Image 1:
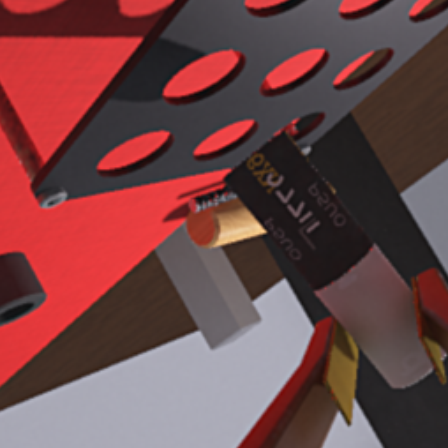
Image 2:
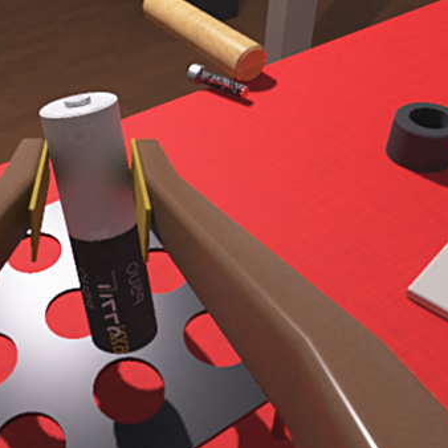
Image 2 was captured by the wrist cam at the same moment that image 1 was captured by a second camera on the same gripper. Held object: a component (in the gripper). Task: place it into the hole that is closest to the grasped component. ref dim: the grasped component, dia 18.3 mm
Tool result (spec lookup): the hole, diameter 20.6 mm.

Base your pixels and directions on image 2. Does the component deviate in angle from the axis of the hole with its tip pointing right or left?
right

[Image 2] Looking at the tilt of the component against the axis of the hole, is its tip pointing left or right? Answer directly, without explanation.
right

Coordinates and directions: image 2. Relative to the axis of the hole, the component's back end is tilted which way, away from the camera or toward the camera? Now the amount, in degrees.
17.8 deg away

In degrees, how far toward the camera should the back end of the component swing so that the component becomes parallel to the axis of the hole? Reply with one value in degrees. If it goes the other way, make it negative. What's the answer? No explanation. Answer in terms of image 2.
17.8

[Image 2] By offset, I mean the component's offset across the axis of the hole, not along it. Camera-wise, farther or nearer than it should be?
Farther

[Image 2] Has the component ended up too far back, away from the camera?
Yes
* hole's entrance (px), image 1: [205, 78]
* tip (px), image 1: [252, 152]
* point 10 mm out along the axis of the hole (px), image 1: [227, 116]
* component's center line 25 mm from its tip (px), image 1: [320, 237]
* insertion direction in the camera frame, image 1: [-0.51, -0.86, 0.10]
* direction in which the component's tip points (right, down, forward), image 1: [-0.60, -0.77, -0.20]
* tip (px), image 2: [124, 332]
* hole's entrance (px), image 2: [128, 388]
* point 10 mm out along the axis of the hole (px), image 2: [126, 368]
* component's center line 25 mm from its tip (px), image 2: [108, 252]
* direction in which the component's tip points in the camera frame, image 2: [0.19, 0.92, 0.35]
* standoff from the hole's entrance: 18.5 mm
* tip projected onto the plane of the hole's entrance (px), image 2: [128, 370]
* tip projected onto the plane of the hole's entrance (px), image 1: [213, 85]
